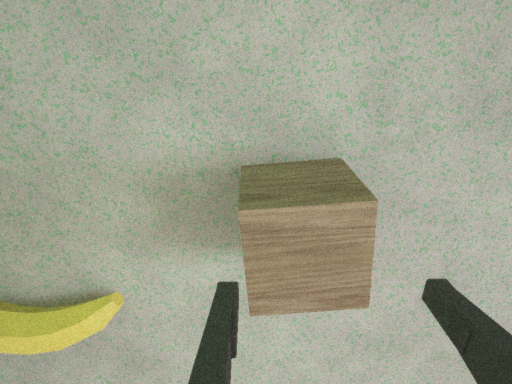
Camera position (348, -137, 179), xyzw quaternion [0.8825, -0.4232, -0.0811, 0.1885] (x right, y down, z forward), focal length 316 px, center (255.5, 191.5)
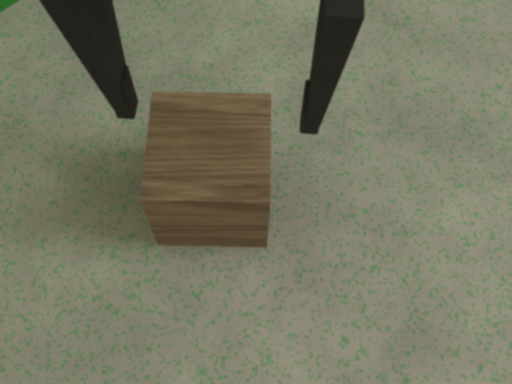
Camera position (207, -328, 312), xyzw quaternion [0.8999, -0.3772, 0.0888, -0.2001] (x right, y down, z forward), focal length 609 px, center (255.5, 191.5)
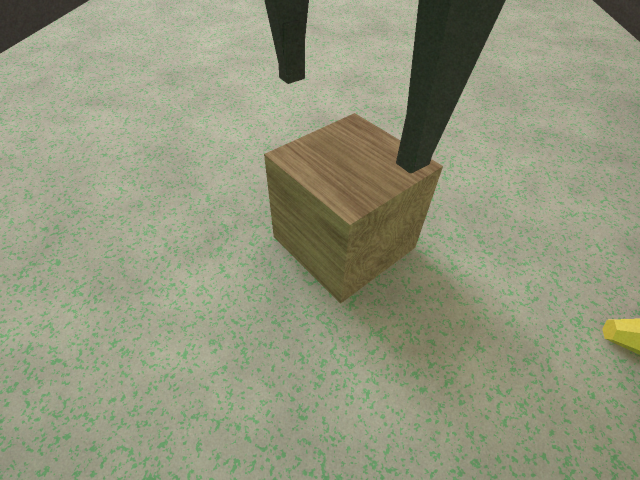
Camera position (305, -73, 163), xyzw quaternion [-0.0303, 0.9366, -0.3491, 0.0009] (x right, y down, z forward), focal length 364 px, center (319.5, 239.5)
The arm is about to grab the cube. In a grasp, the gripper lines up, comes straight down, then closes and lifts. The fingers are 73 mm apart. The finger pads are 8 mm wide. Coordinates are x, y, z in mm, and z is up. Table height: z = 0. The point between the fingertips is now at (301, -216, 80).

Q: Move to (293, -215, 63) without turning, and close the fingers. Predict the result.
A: The fingers miss it, and close on air.
